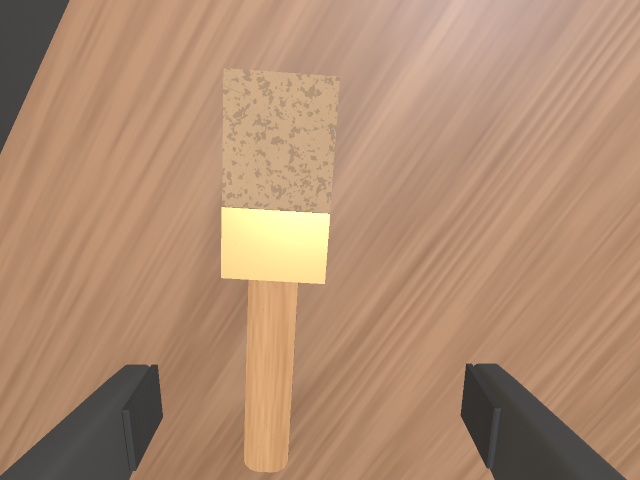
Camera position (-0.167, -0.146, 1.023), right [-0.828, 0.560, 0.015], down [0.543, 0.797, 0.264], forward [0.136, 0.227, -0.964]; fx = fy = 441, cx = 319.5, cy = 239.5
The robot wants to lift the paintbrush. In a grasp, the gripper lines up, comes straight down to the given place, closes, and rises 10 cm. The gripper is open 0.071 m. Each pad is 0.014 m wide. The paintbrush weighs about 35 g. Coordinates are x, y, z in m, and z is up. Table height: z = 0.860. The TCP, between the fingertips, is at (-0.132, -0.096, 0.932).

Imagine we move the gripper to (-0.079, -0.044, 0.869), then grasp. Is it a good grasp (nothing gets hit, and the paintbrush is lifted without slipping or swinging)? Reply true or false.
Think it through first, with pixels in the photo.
Open fingertips: (192, 453) and (363, 452)
Their height above the table: 0.009 m
Way in: clear.
The fingers overlap it by 0.003 m from their tips.
Width at the pads: 0.017 m
Once gripped, the pads press on it head-on.
Weight: about 35 g
Center of mass: (275, 264), 0.082 m horizontally from the middle of where it's gripped
The pads can hold that.
Answer: true

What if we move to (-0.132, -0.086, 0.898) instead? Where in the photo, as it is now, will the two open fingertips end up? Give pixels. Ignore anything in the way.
(217, 349) and (443, 349)

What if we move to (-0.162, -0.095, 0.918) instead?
(273, 302) and (548, 302)
